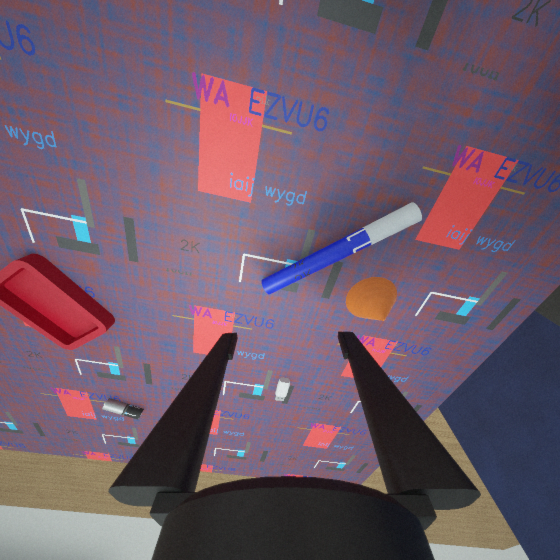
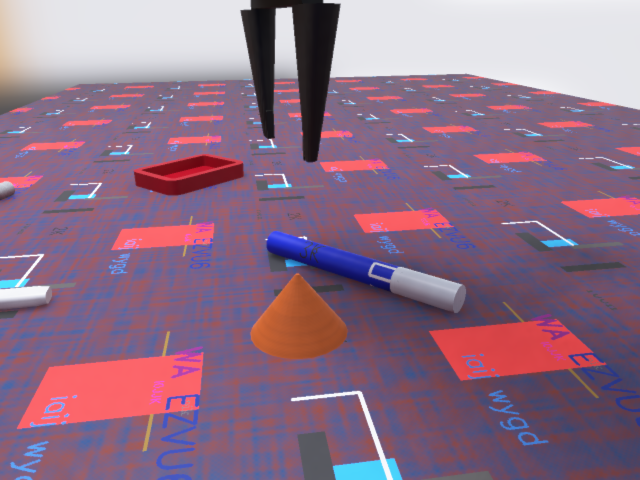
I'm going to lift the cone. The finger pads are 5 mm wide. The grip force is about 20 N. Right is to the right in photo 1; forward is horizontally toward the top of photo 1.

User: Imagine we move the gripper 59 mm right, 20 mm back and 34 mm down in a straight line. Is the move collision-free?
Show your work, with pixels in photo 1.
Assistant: Path of the gripper's tip: (287, 334) to (356, 324)
Height above the table: 78 mm to 44 mm
Nothing is in the way.
Answer: Yes.
